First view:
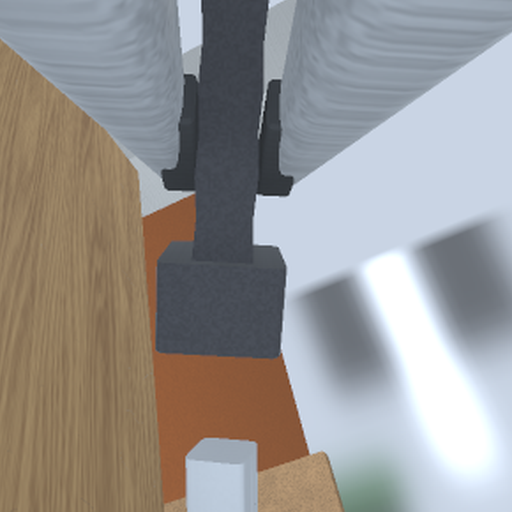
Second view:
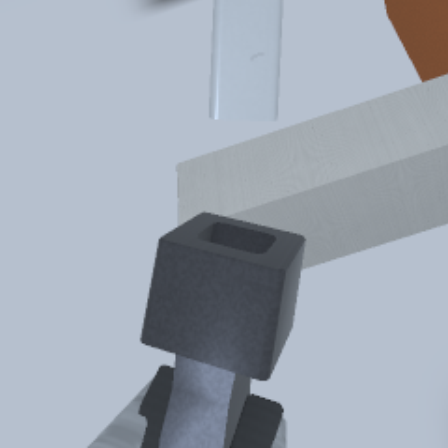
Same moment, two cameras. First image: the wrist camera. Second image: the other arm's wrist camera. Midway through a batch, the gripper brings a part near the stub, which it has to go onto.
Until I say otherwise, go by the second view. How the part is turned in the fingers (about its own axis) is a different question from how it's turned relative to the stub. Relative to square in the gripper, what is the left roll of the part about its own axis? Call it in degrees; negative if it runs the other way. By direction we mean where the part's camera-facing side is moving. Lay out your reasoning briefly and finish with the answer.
Across its leading end, its midline runs from (181, 223) to (297, 251)
Square in the fingers, that would run from (182, 222) to (297, 252)
So it's rolled about 1° right
Final answer: -1
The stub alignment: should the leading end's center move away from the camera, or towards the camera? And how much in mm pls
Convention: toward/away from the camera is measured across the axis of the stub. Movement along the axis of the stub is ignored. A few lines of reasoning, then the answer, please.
The second view: leading end at (237, 237), stub at (243, 111)
The first view: leading end at (219, 334), stub at (222, 450)
Let g be the gap along the axis, d the offset away from the second view's camera, and s the offset to the right in the second view
s ≈ 0.0 mm
In the second view it looks 19.4 mm out along the axis: 0.97 g - 0.24 d = 19.4
In the first view it looks 18.5 mm out along the axis: 0.93 g + 0.35 d + 0.12 s = 18.5
Solving: g = 20.0 mm, d = -0.2 mm
Final answer: away, 0.2 mm
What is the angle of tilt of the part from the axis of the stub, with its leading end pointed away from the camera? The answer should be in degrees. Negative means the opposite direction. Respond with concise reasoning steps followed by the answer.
Leading end at (237, 237)
20 mm back along its center line: (215, 372)
If it were straight, that would be at (232, 359)
The difference has a component of 15.5 px towards the camera
At about 4.64 px/mm, that's 15.5 / 4.64 = 3.3 mm
Its back end leans asin(3.3 / 20) = 9° that way, so its leading end points away from the camera
Final answer: 9
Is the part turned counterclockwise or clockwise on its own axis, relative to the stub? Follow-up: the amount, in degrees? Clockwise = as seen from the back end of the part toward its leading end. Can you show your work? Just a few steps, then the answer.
Across its leading end, its midline runs from (181, 223) to (297, 251)
Matched to the stub, that would run from (177, 227) to (298, 246)
So it's rolled about 17° counterclockwise
Final answer: counterclockwise, 17°
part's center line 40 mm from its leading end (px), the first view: (231, 87)
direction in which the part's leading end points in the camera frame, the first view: [-0.06, 0.97, 0.22]
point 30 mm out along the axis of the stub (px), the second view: (235, 298)
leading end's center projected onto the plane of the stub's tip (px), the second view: (243, 112)
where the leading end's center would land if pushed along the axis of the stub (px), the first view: (222, 450)
